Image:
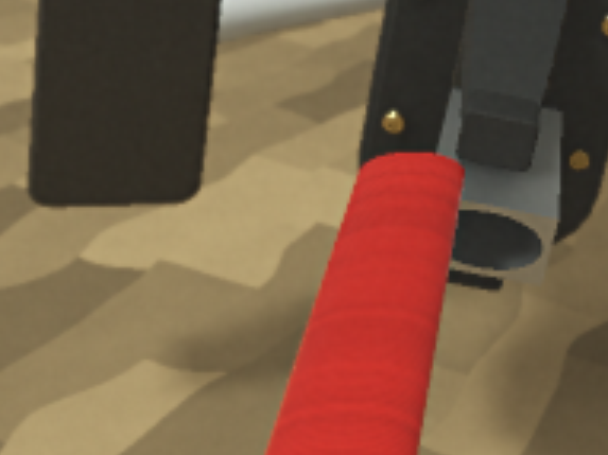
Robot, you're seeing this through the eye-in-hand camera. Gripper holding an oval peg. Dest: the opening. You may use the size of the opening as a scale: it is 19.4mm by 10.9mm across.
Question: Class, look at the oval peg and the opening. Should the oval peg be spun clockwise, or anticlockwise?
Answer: clockwise
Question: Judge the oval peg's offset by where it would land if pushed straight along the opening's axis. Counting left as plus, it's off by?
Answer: 13.7 mm
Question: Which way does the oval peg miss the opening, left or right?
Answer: left
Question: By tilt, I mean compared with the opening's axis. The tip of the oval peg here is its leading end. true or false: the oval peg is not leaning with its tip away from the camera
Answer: true
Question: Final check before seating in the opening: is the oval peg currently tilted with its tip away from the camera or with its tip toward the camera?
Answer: It is tilted with its tip 4° toward the camera.
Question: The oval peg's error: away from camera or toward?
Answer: Toward the camera.
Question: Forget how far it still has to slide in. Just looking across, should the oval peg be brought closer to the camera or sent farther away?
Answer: farther away
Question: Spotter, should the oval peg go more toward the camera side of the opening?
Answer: No
